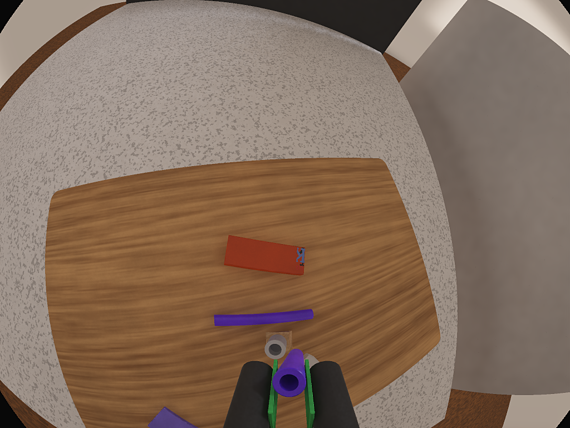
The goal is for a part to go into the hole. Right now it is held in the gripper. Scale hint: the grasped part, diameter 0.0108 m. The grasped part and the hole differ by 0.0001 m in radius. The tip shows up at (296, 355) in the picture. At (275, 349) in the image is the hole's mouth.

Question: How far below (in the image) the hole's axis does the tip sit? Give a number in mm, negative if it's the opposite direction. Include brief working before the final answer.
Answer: Tip at (296, 355), hole at (275, 349)
Gap along the axis ≈ 23.2 mm
Pushed straight in, it lands at (295, 348)
Its miss has a component of 1.8 px toward the top of the picture
Scale that way ≈ 1.07 px/mm
Offset = 1.8 / 1.07 = 1.7 mm
=> -1.7
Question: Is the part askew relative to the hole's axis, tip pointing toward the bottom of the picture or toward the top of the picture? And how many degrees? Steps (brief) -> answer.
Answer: Tip at (296, 355)
50 mm back along its center line: (293, 364)
If it were straight, that would be at (296, 380)
The difference has a component of 15.1 px toward the top of the picture
At about 1.65 px/mm, that's 15.1 / 1.65 = 9.2 mm
Its rear end leans asin(9.2 / 50) = 11° that way, so its tip points toward the bottom of the picture
=> down, 11 degrees
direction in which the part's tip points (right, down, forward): [0.04, 0.54, 0.84]
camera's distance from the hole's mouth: 19.2 cm
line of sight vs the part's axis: 6 degrees
